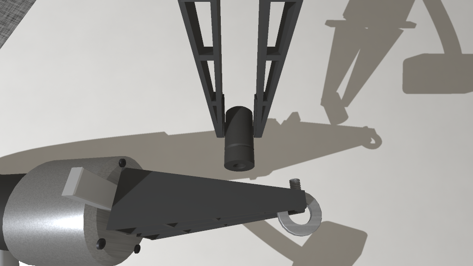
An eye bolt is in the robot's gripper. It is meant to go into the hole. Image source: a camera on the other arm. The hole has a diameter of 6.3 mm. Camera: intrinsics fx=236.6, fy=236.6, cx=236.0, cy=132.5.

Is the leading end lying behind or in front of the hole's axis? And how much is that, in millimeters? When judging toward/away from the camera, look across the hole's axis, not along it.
Behind, 11.2 mm
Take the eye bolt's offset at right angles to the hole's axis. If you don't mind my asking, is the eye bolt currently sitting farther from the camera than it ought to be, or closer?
farther
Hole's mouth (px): (239, 166)
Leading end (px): (294, 180)
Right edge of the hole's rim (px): (245, 165)
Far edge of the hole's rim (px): (240, 168)
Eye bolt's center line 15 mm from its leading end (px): (298, 207)
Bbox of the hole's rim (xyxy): [233, 163, 245, 168]
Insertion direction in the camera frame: [0.00, -0.87, 0.50]
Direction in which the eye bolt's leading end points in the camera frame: [-0.01, -0.86, 0.51]
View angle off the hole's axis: 68°
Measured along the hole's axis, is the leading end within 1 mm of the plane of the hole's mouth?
No
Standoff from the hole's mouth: 5.5 mm
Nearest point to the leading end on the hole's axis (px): (239, 175)
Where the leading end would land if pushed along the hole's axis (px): (293, 170)
